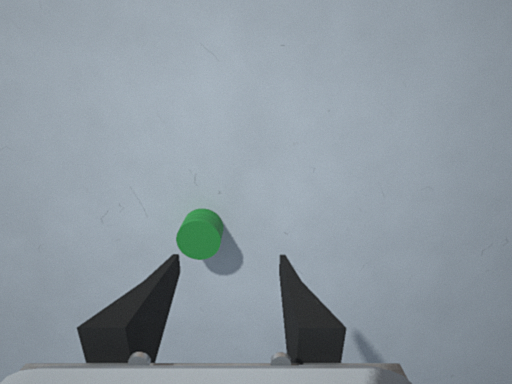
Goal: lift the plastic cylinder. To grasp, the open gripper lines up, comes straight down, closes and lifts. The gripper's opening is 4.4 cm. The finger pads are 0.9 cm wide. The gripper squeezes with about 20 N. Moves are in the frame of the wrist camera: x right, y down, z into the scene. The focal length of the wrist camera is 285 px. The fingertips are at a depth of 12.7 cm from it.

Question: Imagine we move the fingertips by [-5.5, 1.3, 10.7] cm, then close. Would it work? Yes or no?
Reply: No
